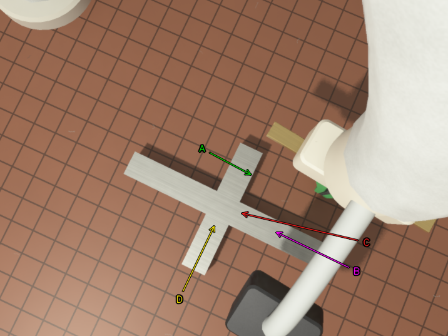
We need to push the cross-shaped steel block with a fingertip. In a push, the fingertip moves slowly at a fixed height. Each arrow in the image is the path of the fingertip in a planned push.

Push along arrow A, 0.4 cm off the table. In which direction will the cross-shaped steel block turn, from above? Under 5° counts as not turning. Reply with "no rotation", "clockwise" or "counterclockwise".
clockwise
